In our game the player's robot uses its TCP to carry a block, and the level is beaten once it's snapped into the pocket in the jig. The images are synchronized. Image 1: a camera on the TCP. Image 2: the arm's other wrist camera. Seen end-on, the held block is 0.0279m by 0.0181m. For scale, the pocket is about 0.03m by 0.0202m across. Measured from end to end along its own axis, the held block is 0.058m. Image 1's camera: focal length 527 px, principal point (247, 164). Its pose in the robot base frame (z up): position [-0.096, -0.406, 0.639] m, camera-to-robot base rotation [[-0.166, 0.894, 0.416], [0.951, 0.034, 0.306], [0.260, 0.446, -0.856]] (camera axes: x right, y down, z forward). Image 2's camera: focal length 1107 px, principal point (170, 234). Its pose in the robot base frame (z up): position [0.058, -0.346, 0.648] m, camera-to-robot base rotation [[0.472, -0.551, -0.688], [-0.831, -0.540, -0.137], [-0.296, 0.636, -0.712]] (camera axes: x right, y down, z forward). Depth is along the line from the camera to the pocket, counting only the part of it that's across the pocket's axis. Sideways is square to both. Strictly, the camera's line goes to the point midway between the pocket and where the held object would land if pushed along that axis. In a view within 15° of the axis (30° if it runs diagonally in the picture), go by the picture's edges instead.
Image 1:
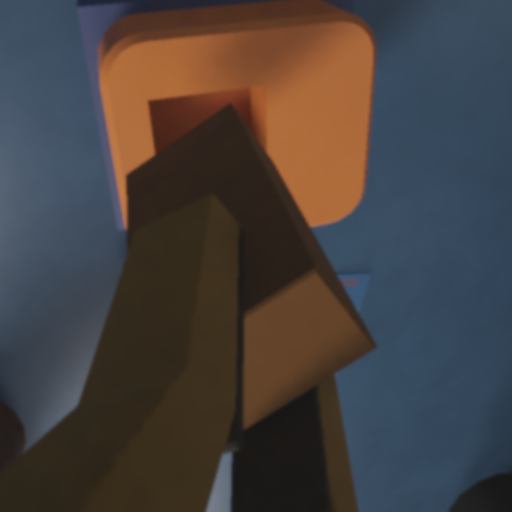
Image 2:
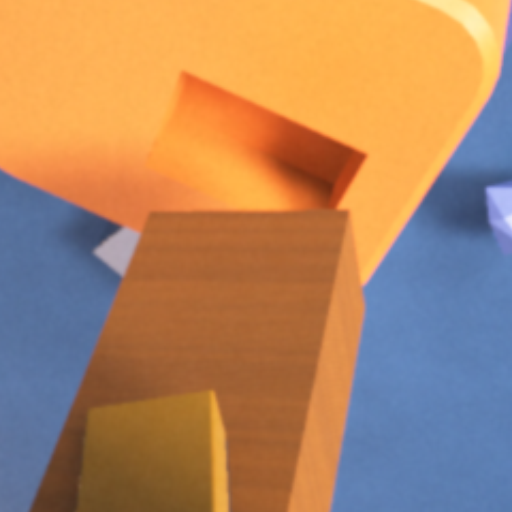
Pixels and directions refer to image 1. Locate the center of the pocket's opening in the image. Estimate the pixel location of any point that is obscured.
(210, 129)
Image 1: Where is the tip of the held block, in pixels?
(201, 167)
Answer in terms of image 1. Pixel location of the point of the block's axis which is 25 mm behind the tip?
(219, 228)
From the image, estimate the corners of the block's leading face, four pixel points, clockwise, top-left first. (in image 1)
(125, 173), (230, 101), (273, 160), (174, 226)
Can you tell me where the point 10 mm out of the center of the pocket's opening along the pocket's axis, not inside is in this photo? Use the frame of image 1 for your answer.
(219, 145)
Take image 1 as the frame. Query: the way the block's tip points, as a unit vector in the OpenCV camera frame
[-0.21, -0.45, 0.87]
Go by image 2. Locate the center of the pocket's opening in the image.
(251, 160)
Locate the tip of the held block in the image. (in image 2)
(258, 257)
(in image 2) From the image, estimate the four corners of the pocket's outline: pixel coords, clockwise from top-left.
(181, 69), (368, 154), (316, 243), (144, 165)
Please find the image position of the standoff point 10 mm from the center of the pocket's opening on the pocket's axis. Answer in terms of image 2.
(235, 200)
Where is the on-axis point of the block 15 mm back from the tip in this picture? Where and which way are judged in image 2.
(236, 335)
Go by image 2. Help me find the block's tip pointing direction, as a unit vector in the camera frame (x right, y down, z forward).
[0.25, -0.66, 0.71]
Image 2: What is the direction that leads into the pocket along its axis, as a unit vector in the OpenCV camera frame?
[0.30, -0.64, 0.71]
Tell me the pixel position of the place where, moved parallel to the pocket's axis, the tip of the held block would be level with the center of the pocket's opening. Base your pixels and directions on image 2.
(288, 176)
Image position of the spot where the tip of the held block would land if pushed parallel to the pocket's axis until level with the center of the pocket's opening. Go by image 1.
(187, 133)
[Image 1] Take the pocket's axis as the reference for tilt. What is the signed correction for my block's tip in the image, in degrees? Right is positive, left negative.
-3°
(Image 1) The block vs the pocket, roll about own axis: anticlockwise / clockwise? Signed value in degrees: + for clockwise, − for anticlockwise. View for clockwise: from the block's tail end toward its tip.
-30
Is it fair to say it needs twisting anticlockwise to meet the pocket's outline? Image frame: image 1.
No
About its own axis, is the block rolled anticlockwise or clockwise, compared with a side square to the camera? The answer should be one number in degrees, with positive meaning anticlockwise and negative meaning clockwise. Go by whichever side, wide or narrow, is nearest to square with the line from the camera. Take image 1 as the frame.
21
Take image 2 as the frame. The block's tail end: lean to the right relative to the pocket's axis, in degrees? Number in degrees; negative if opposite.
3
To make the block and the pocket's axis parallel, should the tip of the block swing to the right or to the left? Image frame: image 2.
right
